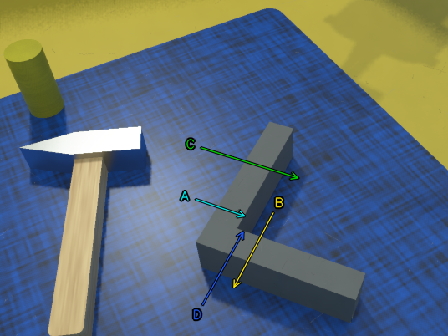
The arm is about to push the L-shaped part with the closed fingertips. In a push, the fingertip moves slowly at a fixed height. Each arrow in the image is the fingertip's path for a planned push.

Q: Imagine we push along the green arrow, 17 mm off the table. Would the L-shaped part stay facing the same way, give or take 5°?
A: No.
